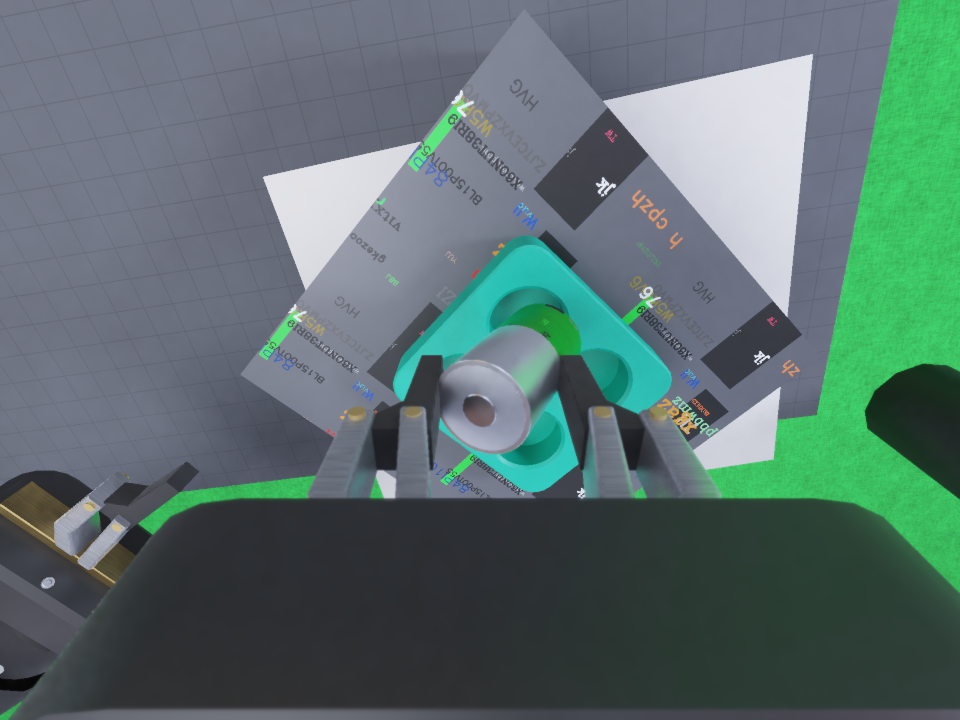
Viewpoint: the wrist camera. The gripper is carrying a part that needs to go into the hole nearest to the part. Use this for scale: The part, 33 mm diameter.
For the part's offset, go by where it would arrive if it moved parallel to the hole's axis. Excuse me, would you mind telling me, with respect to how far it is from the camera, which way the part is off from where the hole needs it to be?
Too near the camera
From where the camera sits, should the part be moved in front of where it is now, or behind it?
behind
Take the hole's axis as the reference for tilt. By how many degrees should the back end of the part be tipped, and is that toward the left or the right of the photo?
23.7°, toward the right.
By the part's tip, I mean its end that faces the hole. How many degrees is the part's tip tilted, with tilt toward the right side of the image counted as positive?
23.7°
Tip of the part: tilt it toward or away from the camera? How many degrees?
Toward, 8.9°
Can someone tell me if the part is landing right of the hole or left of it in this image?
It's landing right of it.
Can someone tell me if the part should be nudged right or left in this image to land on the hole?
It should be nudged left.
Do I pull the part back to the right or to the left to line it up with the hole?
left
